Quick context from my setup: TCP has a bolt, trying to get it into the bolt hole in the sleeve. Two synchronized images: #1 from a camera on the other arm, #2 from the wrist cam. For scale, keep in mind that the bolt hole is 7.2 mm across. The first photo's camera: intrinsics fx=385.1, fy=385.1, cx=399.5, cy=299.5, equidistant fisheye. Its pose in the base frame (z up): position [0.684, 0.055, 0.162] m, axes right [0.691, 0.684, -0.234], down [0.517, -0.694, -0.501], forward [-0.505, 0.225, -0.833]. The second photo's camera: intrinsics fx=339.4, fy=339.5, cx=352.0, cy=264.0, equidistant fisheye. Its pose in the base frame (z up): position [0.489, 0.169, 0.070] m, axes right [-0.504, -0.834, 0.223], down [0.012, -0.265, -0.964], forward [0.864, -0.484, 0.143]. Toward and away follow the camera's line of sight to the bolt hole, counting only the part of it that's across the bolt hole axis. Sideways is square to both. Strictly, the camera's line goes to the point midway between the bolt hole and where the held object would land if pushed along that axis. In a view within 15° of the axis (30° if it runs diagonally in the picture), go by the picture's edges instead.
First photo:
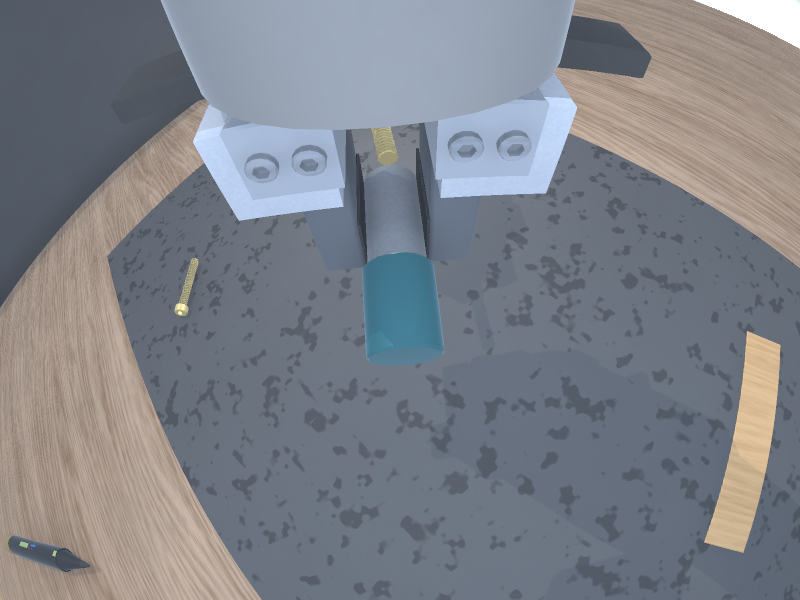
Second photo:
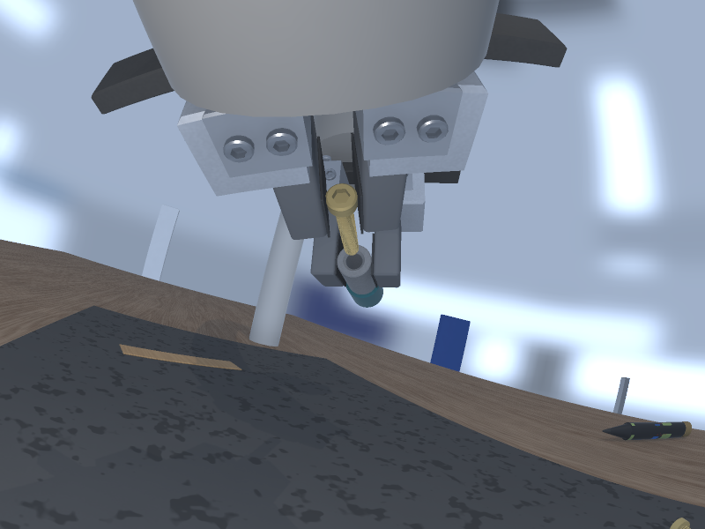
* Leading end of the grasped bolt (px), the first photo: (388,158)
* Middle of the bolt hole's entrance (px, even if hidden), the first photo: (390,181)
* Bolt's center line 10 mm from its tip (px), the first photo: (383,136)
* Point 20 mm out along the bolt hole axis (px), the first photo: (385,134)
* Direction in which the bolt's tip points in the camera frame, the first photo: [0.17, 0.90, -0.41]
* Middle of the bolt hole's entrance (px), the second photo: (353,260)
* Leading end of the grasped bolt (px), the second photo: (351,248)
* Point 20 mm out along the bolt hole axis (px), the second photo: (345,240)
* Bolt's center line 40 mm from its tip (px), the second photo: (342,201)
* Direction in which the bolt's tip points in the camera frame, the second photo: [0.07, 0.31, 0.95]
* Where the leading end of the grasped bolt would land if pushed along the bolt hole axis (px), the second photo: (354,254)
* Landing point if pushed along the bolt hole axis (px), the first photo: (389,175)

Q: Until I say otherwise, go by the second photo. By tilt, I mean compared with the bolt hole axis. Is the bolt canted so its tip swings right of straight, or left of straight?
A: Left

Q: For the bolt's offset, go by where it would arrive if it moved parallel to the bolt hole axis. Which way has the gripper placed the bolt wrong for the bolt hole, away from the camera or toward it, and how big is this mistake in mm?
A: Away from the camera, 2.2 mm.

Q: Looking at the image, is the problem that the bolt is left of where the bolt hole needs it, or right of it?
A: It's right of it.

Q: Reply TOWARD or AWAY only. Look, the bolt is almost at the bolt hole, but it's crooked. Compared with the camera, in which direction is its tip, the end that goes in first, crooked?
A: AWAY

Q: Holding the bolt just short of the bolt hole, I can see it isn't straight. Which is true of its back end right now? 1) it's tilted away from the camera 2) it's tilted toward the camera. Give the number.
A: 2
